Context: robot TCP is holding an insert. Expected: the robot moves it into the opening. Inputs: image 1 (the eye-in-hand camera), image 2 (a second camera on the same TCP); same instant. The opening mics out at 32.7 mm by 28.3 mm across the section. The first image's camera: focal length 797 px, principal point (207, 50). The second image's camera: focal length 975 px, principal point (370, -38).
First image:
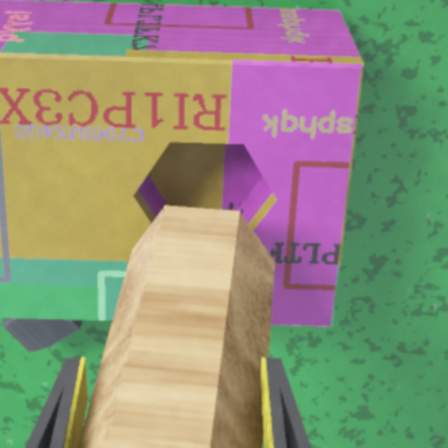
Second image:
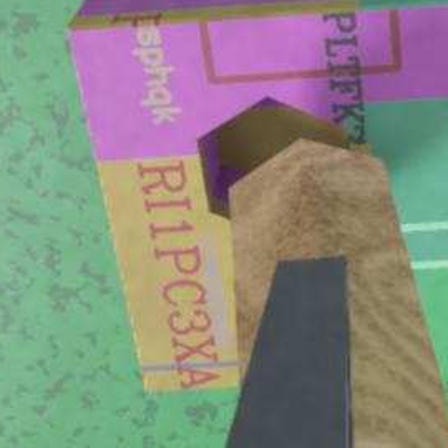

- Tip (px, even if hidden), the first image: (203, 251)
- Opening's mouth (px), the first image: (204, 197)
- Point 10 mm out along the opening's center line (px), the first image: (204, 223)
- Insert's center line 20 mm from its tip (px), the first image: (191, 325)
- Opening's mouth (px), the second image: (277, 171)
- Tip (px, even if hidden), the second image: (311, 202)
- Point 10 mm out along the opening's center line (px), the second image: (272, 203)
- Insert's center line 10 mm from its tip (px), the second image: (317, 242)
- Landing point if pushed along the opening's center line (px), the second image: (314, 169)
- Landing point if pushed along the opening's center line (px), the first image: (203, 224)
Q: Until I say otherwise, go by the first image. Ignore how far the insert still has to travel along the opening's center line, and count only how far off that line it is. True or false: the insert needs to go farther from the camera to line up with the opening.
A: False
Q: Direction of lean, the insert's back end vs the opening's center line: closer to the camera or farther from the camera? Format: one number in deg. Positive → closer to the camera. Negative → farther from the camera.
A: -9
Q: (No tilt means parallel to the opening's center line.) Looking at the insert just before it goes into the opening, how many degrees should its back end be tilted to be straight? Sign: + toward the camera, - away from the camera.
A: +9°
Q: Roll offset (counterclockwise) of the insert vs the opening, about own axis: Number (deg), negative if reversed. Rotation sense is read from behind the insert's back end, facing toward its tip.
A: 2
